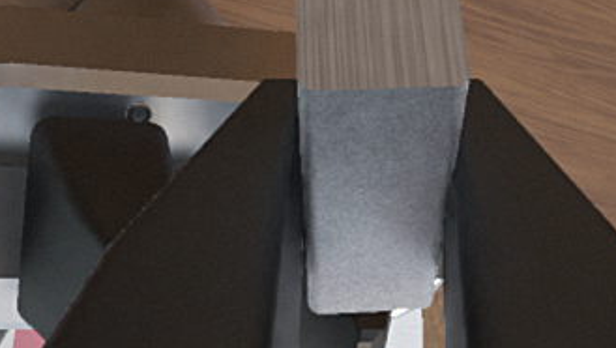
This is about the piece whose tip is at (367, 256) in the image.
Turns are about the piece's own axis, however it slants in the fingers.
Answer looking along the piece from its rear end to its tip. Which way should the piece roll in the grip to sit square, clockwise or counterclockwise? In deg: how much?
clockwise, 4.0°
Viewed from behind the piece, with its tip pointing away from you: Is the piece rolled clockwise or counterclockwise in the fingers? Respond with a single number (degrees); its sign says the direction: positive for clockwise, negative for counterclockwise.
-4.0
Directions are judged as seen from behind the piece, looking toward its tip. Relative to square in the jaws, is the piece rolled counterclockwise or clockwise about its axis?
counterclockwise
